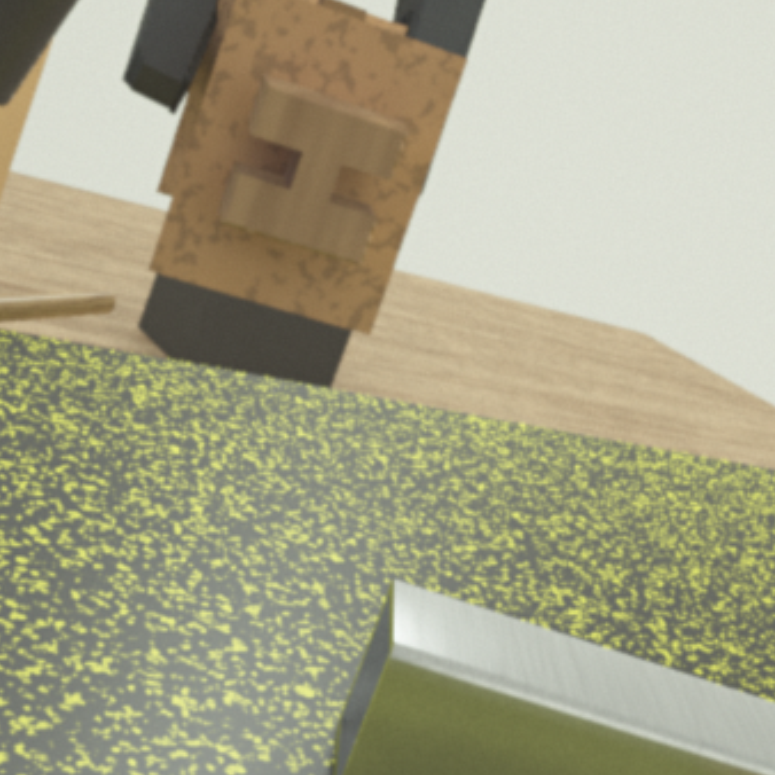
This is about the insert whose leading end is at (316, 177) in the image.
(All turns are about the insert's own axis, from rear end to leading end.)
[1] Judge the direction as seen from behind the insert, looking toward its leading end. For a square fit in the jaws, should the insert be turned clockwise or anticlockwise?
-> anticlockwise
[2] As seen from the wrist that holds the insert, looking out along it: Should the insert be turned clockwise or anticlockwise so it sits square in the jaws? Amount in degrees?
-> anticlockwise, 9°
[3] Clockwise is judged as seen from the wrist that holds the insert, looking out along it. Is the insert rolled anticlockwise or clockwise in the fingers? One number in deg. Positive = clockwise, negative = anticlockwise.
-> +9
